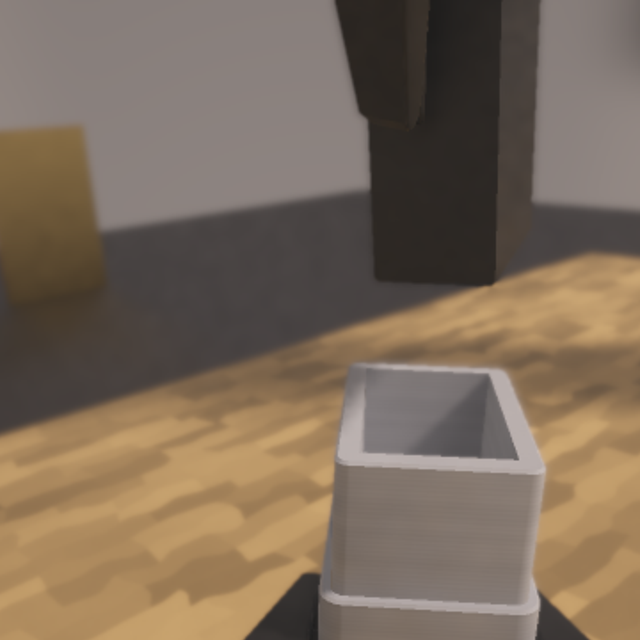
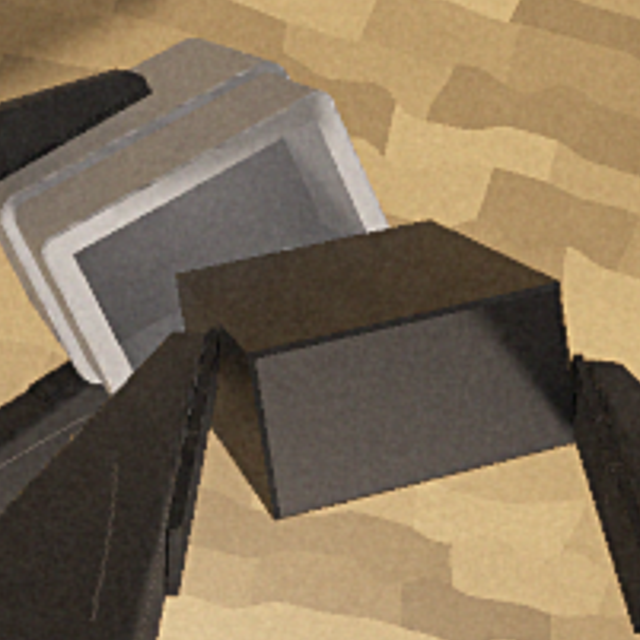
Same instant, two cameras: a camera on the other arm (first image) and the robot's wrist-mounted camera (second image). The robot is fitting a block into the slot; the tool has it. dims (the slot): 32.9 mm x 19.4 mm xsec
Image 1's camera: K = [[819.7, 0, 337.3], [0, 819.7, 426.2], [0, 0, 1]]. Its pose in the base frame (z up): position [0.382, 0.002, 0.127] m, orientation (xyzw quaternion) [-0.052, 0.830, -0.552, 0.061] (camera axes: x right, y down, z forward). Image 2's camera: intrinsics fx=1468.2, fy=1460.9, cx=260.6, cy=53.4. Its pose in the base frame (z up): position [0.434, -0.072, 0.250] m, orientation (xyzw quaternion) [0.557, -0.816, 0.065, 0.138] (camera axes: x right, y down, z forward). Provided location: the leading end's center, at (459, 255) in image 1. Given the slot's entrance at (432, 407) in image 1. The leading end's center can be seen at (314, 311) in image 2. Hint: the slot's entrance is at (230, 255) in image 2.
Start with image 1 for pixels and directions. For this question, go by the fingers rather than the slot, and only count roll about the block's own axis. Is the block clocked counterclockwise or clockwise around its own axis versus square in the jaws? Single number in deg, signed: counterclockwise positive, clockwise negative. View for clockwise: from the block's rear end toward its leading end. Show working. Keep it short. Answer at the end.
Across its leading end, its midline runs from (409, 254) to (511, 257)
Square in the fingers, that would run from (414, 251) to (507, 260)
So it's rolled about 13° counterclockwise
Answer: +13
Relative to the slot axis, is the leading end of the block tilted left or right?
right
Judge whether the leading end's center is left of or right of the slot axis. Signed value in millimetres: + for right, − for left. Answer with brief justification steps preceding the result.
Leading end at (459, 255), slot at (432, 407)
Gap along the axis ≈ 21.0 mm
Pushed straight in, it lands at (447, 404)
Its miss has a component of 14.2 px right
Scale that way ≈ 7.16 px/mm
Offset = 14.2 / 7.16 = 2.0 mm
Answer: +2.0
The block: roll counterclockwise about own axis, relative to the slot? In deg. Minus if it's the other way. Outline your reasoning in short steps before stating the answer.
Across its leading end, its midline runs from (409, 254) to (511, 257)
Matched to the slot, that would run from (407, 258) to (511, 253)
So it's rolled about 17° clockwise
Answer: -17
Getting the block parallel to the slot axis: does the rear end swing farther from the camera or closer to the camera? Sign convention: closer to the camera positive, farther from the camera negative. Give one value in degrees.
-4
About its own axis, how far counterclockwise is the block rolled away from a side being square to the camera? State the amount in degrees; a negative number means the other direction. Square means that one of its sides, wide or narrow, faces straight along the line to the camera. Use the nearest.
-13
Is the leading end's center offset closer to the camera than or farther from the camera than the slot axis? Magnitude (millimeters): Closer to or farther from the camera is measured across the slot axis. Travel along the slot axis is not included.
1.8 mm farther
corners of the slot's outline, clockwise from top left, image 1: (366, 368), (489, 373), (519, 460), (359, 452)
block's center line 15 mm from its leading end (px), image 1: (459, 136)
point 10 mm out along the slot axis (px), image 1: (437, 338)
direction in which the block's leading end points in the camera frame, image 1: [0.06, 0.90, 0.43]
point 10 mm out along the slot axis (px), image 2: (258, 276)
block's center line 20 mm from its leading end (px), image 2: (374, 361)
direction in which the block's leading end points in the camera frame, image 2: [-0.24, -0.06, 0.97]
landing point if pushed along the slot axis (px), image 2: (249, 263)
